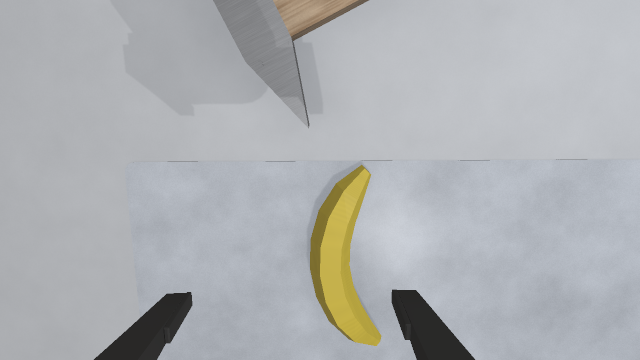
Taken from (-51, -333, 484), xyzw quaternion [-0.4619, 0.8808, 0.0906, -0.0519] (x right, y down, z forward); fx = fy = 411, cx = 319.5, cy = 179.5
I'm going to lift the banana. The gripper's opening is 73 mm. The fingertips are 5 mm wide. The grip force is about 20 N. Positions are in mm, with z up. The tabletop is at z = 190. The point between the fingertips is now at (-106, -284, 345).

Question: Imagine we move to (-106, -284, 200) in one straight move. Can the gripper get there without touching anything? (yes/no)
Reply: no

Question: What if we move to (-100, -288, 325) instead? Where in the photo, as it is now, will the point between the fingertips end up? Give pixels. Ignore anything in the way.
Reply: (293, 257)

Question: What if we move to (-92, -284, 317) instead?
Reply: (277, 241)
